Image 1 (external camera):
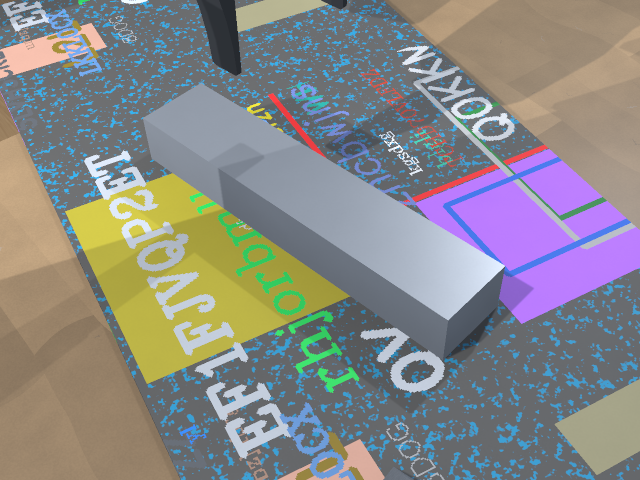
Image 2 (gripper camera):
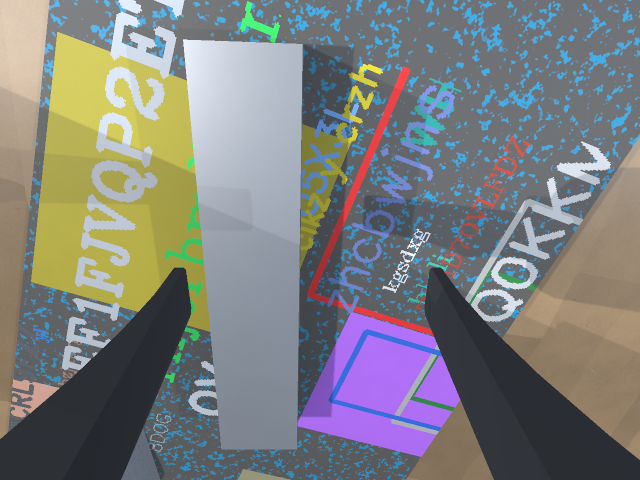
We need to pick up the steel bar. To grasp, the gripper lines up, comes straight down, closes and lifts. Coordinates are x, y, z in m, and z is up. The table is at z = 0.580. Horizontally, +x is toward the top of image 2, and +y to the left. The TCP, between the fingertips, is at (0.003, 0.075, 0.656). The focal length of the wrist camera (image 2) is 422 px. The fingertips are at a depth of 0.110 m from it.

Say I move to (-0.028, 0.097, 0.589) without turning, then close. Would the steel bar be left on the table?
No.

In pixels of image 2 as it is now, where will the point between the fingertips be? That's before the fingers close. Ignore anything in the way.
(260, 268)

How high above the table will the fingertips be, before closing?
0.009 m

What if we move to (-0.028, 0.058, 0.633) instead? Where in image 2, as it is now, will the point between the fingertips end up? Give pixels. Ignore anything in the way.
(358, 331)

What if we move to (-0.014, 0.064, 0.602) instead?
(336, 254)

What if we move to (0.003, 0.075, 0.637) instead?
(308, 254)

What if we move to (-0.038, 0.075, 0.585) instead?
(309, 285)

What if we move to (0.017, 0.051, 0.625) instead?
(385, 198)

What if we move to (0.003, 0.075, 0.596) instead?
(308, 207)

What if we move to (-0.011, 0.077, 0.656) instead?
(303, 335)
